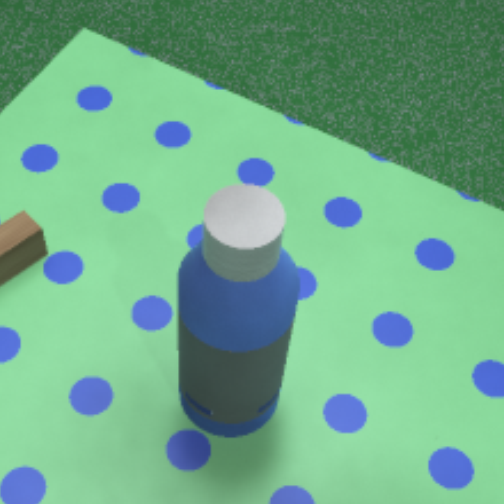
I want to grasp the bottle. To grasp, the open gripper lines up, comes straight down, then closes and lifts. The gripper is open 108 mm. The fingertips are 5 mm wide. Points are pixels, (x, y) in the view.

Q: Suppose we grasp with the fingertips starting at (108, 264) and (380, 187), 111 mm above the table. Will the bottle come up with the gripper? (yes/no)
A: no
